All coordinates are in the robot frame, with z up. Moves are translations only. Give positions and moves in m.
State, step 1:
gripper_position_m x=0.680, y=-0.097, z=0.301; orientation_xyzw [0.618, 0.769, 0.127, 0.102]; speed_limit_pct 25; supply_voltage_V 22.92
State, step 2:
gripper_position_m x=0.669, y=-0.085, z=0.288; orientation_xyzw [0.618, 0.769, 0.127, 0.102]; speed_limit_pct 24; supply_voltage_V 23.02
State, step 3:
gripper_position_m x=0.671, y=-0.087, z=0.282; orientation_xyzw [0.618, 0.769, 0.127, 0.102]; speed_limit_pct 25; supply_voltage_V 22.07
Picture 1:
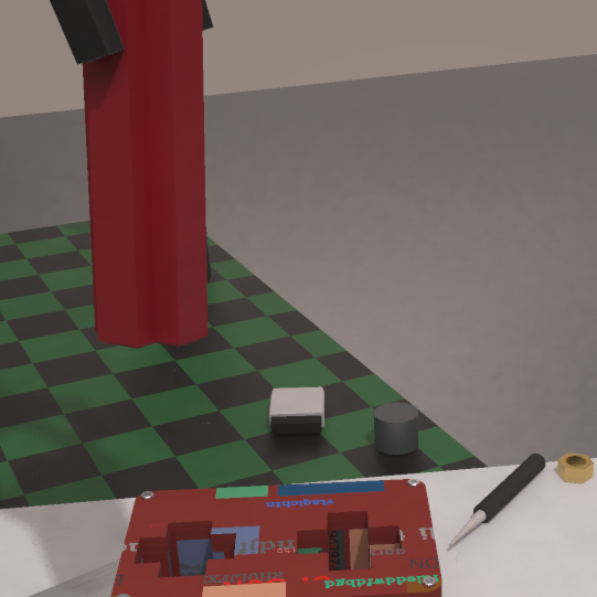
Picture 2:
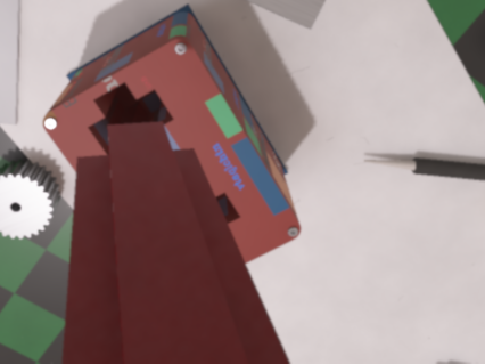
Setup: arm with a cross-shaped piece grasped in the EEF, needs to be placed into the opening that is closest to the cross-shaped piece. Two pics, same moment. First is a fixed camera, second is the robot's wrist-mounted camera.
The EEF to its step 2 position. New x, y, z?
x=0.669, y=-0.085, z=0.288

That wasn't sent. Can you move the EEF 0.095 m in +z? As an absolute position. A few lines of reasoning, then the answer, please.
Now at x=0.671, y=-0.087, z=0.282
Move by x=0.000, y=0.000, z=0.095
x: 0.671 + 0.000 = 0.671
y: -0.087 + 0.000 = -0.087
z: 0.282 + 0.095 = 0.377
Final answer: x=0.671, y=-0.087, z=0.377
